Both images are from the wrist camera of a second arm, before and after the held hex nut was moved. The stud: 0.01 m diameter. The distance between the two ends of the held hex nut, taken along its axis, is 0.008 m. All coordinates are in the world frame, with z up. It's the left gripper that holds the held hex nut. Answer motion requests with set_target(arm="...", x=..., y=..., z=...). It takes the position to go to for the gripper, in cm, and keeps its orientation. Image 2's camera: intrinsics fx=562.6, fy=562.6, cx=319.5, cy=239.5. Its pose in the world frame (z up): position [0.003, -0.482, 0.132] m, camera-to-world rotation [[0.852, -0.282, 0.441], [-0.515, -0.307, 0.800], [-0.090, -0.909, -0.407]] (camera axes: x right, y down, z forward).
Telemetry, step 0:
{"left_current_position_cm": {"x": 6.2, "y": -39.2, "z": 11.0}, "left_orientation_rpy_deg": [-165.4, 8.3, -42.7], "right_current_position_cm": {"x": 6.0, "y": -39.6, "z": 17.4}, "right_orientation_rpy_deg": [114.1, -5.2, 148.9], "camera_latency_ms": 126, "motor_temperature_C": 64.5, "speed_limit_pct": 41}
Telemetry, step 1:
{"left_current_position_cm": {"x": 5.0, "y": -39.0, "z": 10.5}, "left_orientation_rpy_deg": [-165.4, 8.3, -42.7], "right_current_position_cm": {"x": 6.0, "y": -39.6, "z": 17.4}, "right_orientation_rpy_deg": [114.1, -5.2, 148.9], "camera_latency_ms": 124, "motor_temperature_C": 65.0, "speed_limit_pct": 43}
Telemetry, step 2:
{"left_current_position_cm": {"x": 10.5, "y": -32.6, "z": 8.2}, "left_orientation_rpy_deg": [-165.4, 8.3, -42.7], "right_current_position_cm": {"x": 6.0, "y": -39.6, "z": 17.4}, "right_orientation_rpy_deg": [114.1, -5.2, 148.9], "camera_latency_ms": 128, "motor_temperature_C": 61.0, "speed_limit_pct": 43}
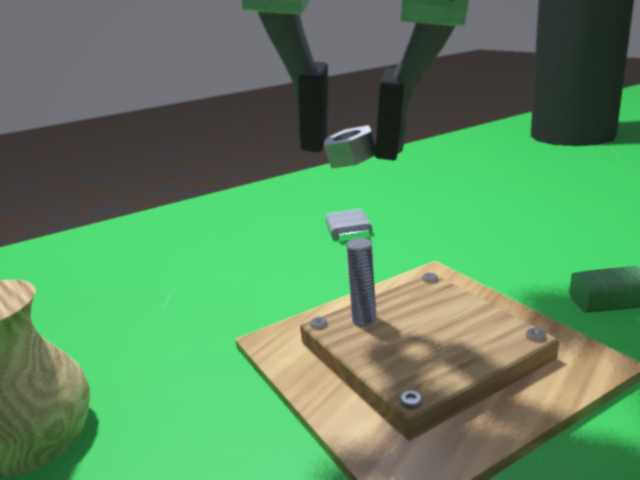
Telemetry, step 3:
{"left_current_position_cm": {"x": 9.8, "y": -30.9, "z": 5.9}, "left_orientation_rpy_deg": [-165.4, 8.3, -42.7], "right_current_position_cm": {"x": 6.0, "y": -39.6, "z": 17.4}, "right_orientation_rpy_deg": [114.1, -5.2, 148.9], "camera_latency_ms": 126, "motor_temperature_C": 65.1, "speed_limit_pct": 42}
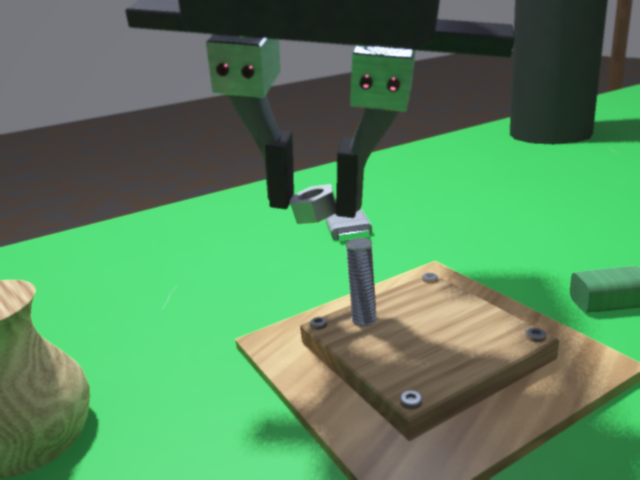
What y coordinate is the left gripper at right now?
-30.9
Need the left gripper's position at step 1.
{"x": 5.0, "y": -39.0, "z": 10.5}
